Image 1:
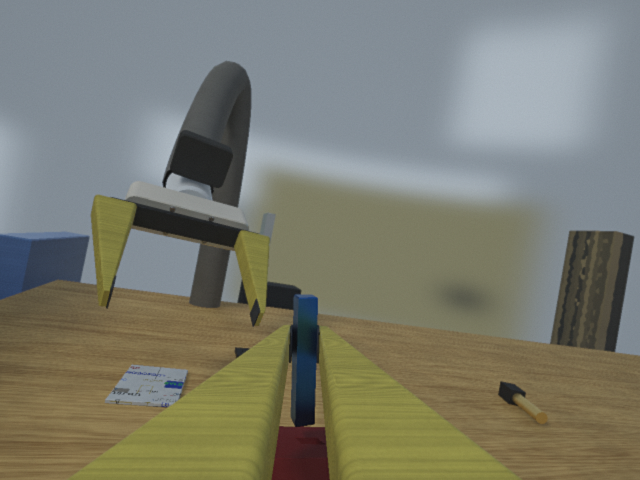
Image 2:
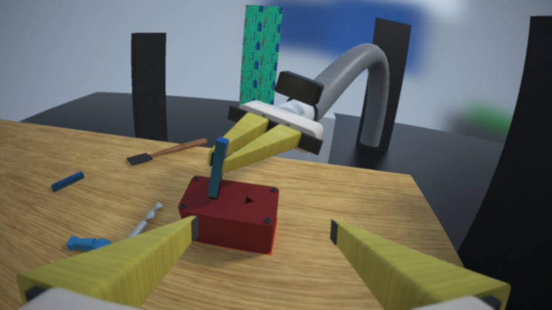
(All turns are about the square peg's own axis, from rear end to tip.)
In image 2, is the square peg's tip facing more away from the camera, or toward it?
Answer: Away
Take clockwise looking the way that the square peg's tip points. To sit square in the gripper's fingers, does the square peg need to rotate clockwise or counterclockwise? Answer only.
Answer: Clockwise
